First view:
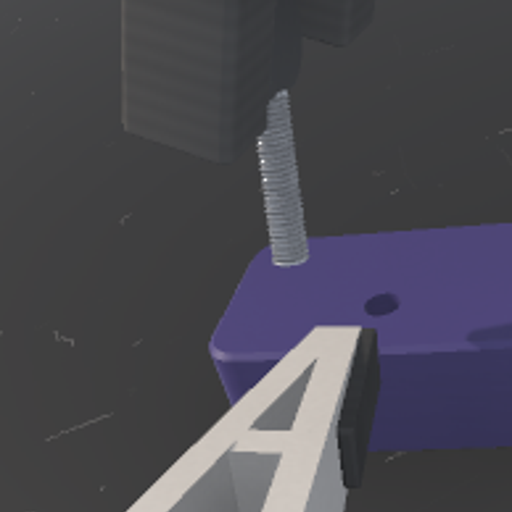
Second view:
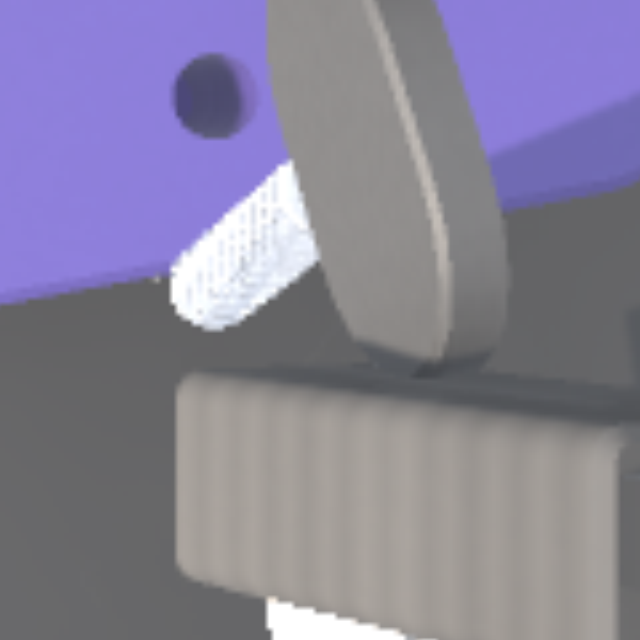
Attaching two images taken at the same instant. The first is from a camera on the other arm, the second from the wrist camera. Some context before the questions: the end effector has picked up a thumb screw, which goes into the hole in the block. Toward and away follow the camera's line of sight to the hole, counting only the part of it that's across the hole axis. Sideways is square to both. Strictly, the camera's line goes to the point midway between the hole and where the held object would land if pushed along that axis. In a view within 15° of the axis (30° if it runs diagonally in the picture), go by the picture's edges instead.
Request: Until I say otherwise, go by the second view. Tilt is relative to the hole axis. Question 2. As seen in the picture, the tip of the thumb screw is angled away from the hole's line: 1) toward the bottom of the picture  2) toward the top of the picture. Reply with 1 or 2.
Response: 1
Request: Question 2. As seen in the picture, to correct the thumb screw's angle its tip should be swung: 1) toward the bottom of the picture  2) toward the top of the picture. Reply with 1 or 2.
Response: 2
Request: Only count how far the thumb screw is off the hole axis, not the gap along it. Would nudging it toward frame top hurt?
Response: No
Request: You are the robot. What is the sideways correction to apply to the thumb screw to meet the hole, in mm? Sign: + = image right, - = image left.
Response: +3.7 mm
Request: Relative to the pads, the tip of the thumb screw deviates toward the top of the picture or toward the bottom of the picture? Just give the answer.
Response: Down
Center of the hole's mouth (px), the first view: (382, 304)
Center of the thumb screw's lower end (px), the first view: (291, 260)
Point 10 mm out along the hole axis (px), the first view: (362, 231)
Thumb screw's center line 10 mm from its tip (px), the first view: (278, 168)
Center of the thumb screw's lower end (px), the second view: (210, 288)
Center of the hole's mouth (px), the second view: (215, 96)
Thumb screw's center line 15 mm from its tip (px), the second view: (307, 207)
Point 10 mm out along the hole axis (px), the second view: (274, 91)
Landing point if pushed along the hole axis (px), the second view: (143, 276)
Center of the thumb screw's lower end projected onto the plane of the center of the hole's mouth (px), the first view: (321, 352)
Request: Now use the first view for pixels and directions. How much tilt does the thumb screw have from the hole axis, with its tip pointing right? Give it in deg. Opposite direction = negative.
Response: -9
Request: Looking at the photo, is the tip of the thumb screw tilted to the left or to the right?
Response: To the left.
